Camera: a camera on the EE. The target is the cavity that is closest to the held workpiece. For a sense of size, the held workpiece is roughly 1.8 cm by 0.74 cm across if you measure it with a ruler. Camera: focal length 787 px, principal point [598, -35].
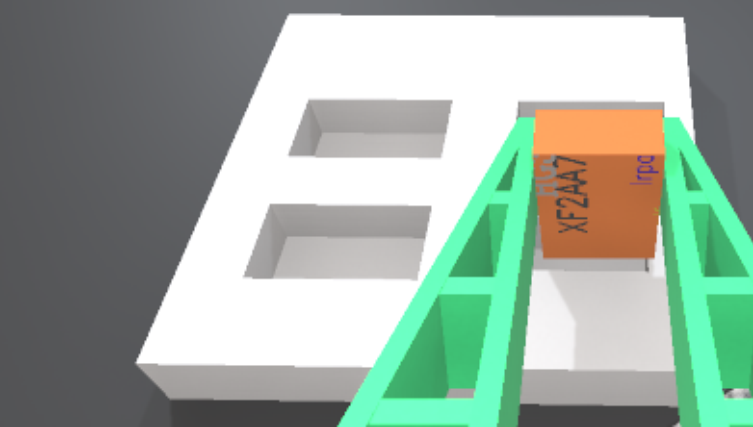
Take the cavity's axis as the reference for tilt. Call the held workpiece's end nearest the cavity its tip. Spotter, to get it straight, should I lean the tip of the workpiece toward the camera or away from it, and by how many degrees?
Toward the camera, 2°
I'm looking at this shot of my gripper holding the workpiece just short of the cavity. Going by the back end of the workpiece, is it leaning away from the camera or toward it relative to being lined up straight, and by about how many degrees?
Toward the camera, 2°
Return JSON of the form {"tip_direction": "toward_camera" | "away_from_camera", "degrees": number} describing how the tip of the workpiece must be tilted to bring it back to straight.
{"tip_direction": "toward_camera", "degrees": 2}
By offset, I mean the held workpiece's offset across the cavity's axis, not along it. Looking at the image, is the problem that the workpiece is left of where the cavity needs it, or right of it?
It's right of it.
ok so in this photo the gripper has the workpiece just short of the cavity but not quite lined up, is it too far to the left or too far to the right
too far to the right
